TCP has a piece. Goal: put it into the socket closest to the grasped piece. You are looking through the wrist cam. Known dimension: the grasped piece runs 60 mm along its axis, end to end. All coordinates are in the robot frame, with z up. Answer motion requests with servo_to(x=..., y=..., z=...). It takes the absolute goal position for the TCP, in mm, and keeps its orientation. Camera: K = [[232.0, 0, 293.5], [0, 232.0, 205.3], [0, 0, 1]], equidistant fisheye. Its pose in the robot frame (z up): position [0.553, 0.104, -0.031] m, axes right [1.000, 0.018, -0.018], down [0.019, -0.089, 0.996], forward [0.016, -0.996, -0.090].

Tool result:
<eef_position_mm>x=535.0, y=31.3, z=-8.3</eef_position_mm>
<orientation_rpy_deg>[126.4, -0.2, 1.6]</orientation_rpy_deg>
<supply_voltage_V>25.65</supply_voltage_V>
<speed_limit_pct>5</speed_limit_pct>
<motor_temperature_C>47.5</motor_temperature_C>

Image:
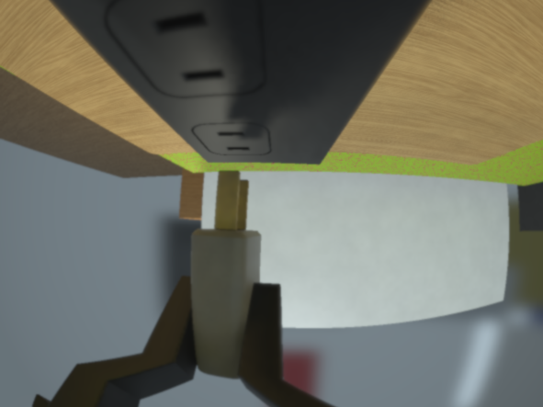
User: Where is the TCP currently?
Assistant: x=535.0, y=31.3, z=-8.3
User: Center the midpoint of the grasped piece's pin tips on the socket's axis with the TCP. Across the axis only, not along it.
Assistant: servo_to(x=535.3, y=36.1, z=-8.3)
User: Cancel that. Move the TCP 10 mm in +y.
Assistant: servo_to(x=535.0, y=41.3, z=-8.3)
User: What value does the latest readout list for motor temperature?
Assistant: 47.5 C
